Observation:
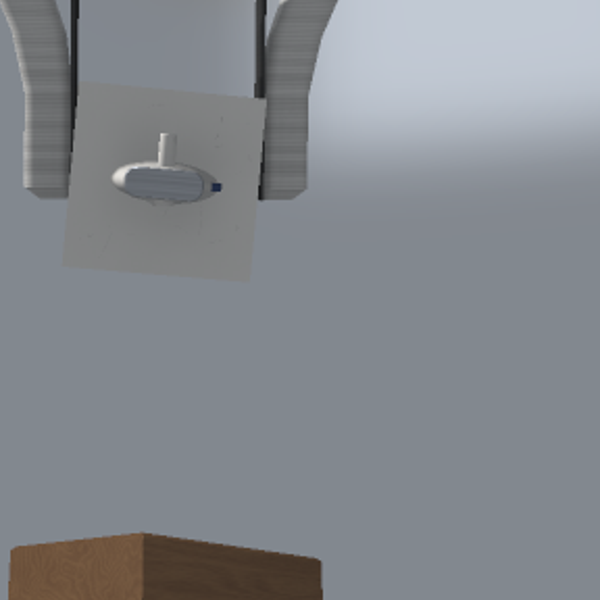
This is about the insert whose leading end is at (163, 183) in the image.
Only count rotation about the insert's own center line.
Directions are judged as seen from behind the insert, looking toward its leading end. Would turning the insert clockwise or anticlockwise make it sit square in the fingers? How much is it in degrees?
5 deg clockwise
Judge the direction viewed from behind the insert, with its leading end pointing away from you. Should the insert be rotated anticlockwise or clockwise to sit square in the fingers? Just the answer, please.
clockwise
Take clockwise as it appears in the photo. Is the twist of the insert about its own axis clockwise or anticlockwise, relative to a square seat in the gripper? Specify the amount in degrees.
5 deg clockwise
